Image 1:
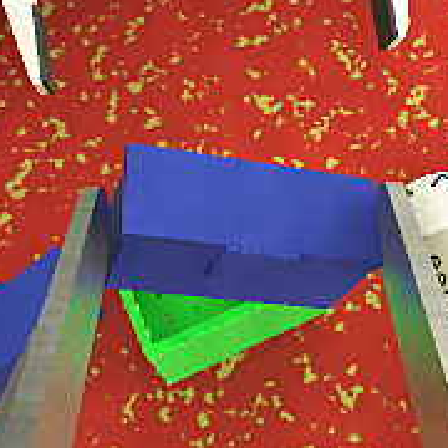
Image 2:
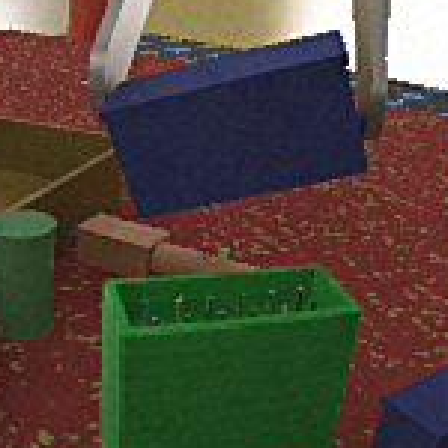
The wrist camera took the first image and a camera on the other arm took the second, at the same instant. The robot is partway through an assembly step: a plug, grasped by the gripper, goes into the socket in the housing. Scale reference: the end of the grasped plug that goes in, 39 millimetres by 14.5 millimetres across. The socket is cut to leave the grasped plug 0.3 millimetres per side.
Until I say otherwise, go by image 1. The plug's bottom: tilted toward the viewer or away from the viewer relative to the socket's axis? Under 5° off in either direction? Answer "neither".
toward

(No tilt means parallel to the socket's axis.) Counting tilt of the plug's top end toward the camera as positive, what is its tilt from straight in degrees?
-7°

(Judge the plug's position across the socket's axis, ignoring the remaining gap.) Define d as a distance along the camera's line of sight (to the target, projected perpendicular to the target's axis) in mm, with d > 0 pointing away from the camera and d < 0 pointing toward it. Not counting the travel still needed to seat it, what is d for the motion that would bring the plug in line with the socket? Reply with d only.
4.4

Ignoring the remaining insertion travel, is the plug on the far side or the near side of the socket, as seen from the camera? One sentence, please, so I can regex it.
It is on the near side.

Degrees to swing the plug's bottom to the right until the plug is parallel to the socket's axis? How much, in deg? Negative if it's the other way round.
20

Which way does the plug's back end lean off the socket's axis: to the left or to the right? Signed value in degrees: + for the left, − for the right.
-20

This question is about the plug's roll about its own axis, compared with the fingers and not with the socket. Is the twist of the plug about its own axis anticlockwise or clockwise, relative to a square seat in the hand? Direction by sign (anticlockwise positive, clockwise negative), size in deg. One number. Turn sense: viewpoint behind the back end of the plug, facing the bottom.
1

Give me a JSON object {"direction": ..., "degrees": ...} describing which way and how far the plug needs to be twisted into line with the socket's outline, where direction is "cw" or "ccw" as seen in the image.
{"direction": "ccw", "degrees": 24}

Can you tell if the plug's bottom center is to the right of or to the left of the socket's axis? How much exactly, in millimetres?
left, 1.7 mm

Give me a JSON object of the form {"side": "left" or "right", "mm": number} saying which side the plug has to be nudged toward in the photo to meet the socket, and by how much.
{"side": "right", "mm": 1.7}

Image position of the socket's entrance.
(229, 268)

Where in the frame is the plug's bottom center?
(219, 260)

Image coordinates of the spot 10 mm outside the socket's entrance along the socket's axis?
(228, 253)

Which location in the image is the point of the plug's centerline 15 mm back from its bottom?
(248, 220)

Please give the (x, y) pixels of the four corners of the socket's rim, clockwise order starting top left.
(124, 275), (300, 198), (334, 261), (152, 344)

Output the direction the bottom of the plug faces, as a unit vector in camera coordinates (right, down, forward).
[-0.30, 0.51, 0.81]

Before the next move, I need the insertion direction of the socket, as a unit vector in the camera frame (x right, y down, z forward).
[0.03, 0.40, 0.92]

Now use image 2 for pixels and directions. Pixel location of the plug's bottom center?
(253, 177)

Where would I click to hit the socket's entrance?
(232, 295)

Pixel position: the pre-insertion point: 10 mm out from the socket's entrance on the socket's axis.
(238, 244)

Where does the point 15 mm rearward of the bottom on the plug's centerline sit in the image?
(230, 97)

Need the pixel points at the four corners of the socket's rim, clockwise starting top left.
(114, 283), (314, 268), (350, 305), (131, 327)

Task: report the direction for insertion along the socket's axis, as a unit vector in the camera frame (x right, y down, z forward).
[-0.05, 0.95, 0.30]

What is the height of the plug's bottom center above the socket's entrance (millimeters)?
20.8 mm

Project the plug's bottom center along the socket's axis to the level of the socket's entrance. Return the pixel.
(241, 285)

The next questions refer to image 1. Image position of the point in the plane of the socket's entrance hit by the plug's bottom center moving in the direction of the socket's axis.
(223, 290)

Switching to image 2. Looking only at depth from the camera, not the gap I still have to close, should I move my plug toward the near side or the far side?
Toward the near side.
